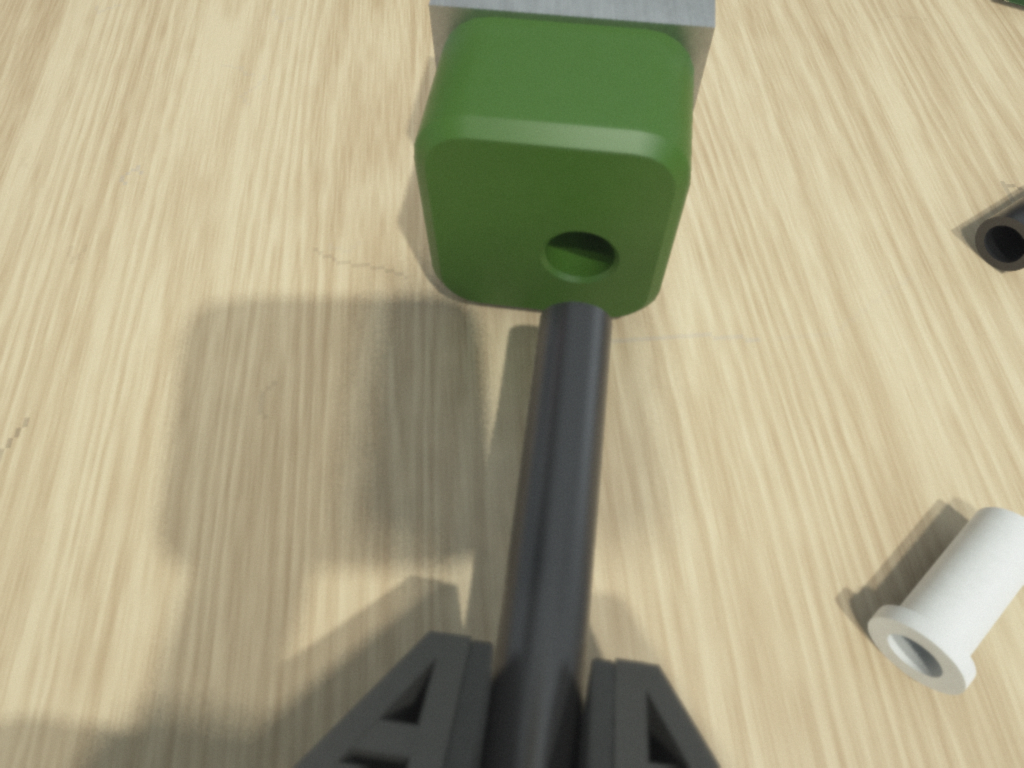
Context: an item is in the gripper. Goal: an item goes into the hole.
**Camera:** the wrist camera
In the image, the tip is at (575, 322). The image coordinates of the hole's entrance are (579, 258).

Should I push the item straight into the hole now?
Not yet. Shift the item 1 mm to the left and 1 mm away from the viewer. Then slide it straight in.
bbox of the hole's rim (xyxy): [544, 234, 614, 280]
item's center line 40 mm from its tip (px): (540, 658)
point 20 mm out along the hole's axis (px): (563, 387)
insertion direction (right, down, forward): [0.14, -0.86, 0.48]
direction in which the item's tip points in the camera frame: [0.13, -0.88, 0.46]
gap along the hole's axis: 11 mm
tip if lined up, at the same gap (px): (571, 324)
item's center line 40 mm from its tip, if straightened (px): (535, 656)
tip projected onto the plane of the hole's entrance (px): (584, 255)
